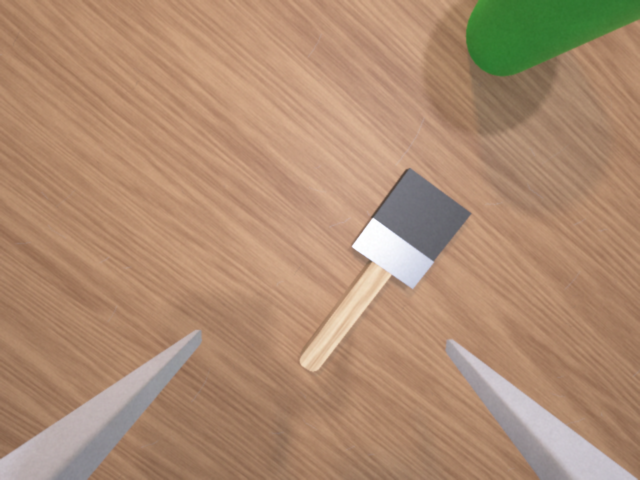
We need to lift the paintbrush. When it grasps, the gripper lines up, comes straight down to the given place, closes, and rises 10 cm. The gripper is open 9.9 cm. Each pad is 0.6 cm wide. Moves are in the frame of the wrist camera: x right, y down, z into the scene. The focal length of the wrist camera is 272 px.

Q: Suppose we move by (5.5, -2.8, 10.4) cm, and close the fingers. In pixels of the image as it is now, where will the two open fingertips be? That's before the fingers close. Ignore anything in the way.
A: (327, 253) and (454, 257)

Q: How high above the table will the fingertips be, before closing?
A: 0.6 cm

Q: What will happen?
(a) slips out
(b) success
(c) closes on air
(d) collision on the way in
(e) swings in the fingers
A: b
